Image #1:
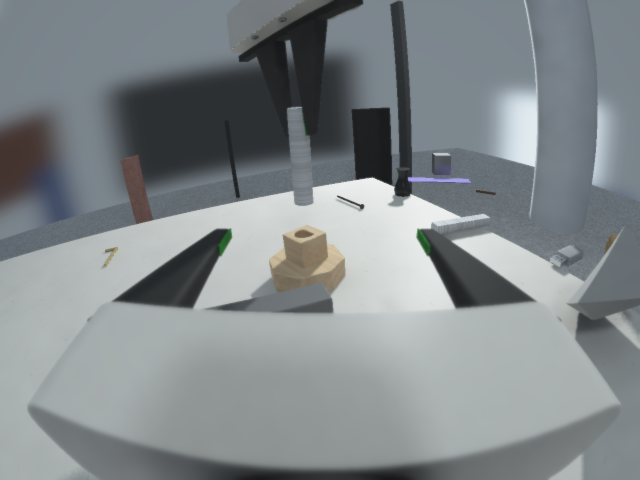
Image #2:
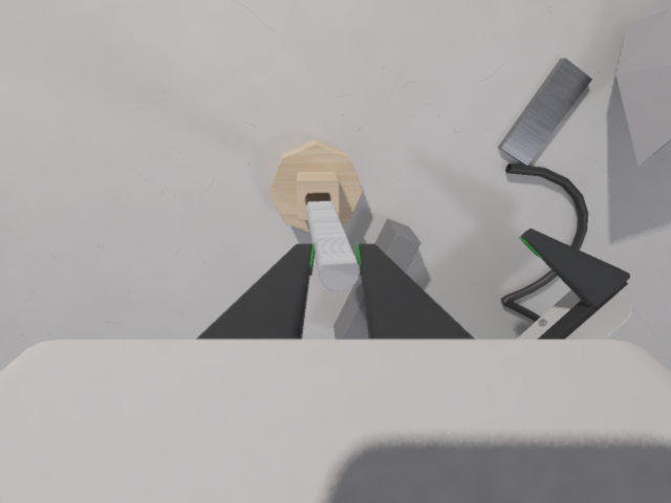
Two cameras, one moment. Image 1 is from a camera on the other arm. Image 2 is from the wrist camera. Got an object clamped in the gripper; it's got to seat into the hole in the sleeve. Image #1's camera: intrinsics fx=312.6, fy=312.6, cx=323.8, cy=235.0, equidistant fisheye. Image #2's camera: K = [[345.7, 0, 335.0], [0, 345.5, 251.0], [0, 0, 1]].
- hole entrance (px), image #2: (318, 200)
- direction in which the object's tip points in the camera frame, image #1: [0.04, 0.89, 0.45]
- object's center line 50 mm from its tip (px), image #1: (299, 132)
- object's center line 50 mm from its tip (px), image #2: (333, 252)
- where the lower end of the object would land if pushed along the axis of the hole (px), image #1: (307, 232)
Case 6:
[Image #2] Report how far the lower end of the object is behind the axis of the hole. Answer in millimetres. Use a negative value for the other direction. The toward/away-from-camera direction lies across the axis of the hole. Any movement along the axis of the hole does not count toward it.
-3.0
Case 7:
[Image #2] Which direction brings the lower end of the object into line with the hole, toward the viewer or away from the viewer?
away
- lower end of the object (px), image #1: (304, 202)
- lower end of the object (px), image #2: (320, 208)
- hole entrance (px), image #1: (304, 233)
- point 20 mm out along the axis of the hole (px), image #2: (319, 212)
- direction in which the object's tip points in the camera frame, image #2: [-0.14, -0.44, 0.89]
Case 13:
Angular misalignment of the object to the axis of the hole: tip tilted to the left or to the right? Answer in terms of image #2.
left
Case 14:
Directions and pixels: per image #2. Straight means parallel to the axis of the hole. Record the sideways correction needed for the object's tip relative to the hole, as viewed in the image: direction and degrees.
Right, 3°
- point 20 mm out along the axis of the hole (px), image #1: (301, 207)
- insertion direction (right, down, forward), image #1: [0.08, 0.91, 0.41]
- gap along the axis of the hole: 23.0 mm
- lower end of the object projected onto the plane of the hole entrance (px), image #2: (318, 195)
